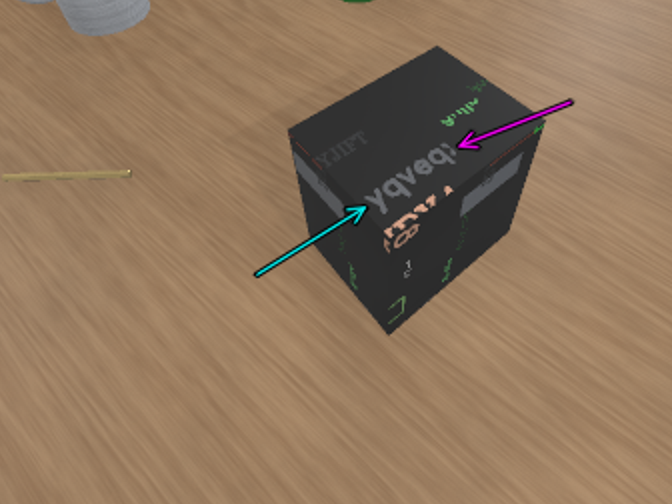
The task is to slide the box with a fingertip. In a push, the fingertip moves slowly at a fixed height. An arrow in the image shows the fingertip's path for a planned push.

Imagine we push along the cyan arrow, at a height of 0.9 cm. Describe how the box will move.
It slides, and turns clockwise by about 25° (seen from above).
